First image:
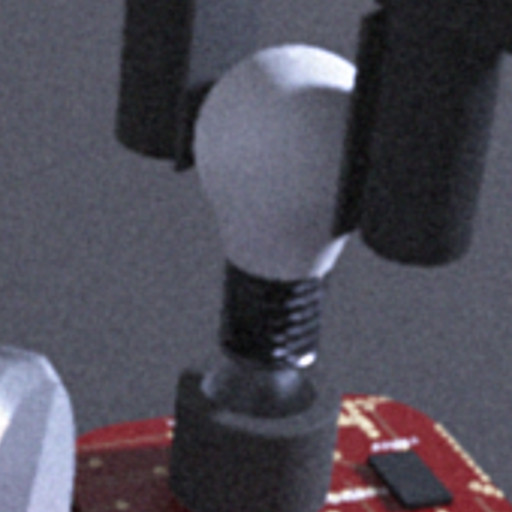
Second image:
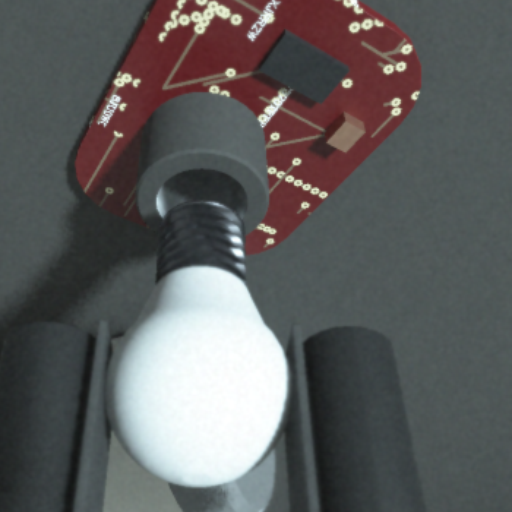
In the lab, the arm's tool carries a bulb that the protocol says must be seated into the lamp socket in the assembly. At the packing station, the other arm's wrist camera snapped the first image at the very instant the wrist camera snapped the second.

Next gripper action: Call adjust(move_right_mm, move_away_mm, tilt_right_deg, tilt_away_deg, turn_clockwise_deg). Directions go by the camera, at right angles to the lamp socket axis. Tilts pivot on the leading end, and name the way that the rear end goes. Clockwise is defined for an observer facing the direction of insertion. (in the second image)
adjust(0.0, 0.5, 0, 0, 0)
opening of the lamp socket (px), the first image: (259, 389)
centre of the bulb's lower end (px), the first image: (267, 348)
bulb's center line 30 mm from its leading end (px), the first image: (296, 104)
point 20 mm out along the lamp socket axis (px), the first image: (278, 234)
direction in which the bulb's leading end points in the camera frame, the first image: [-0.09, 0.86, 0.51]
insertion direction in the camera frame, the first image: [-0.09, 0.86, 0.51]
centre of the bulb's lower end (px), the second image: (202, 228)
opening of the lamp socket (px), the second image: (202, 203)
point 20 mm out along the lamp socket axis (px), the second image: (200, 316)
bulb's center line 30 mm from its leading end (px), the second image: (198, 428)
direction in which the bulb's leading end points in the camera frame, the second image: [0.01, -0.79, 0.61]
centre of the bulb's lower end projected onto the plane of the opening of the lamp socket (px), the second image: (202, 201)
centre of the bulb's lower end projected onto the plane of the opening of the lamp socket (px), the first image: (262, 388)
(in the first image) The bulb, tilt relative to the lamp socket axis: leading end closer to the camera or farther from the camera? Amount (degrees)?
0 degrees
